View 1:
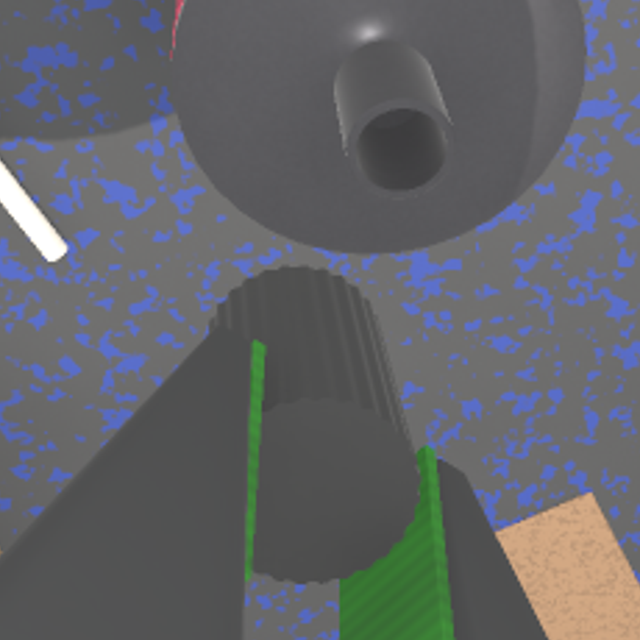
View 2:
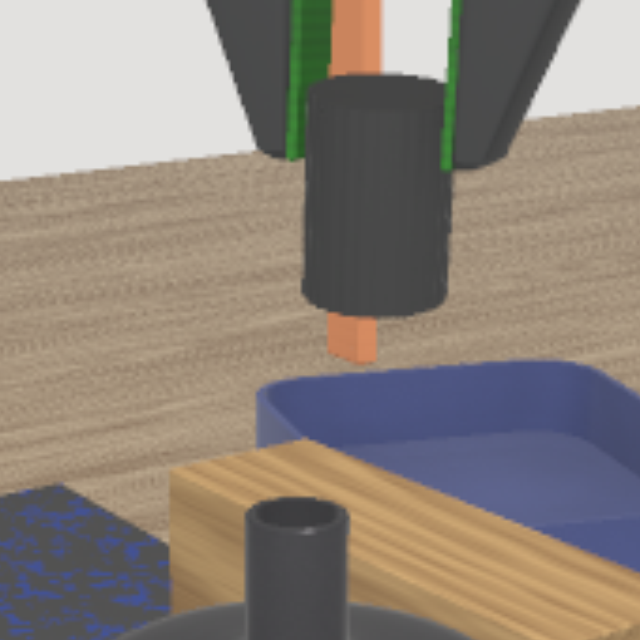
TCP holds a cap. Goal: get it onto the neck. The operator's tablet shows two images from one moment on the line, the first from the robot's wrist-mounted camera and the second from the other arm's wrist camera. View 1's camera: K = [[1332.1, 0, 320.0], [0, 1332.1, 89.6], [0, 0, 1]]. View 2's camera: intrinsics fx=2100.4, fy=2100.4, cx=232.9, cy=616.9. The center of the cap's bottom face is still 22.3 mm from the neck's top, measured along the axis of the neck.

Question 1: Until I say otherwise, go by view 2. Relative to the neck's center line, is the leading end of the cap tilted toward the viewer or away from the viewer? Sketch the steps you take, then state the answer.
If it were straight, the cap would be seen about 76° from end-on
It's seen about 70° from end-on
Its rear end leans 76 - 70 = 6° toward the viewer, so its leading end points away from the viewer
=> Away
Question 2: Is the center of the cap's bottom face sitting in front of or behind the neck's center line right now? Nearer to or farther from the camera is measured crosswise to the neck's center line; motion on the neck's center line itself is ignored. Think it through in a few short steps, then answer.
View 2: leading end at [374, 293], neck at [297, 512]
View 1: leading end at [293, 346], neck at [401, 150]
Let g be the gap along the axis, d the offset away from view 2's camera, and s the offset to the right in view 2
s ≈ 8.5 mm
In view 2 it looks 25.3 mm out along the axis: 0.94 g + 0.33 d - 0.01 s = 25.3
In view 1 it looks -14.5 mm across the axis (right is positive): -0.59 d - 0.81 s = -14.5
Solving: g = 22.5 mm, d = 12.9 mm
=> Behind
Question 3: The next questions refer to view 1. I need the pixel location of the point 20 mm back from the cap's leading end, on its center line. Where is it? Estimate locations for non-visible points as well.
[310, 468]
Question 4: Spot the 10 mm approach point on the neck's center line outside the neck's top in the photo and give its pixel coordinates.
[413, 194]
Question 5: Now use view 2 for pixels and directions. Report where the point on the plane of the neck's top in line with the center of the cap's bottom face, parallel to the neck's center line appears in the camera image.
[370, 477]
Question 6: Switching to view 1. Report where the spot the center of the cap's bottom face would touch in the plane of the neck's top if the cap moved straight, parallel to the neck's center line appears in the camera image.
[284, 228]
